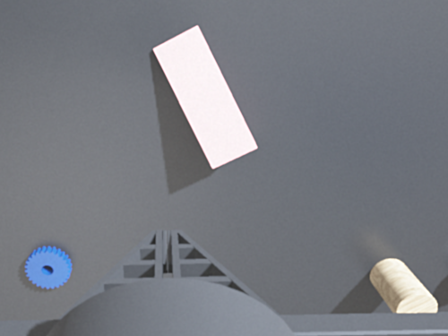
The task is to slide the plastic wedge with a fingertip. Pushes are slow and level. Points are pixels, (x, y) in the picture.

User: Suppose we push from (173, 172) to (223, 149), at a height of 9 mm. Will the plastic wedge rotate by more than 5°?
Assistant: Yes.
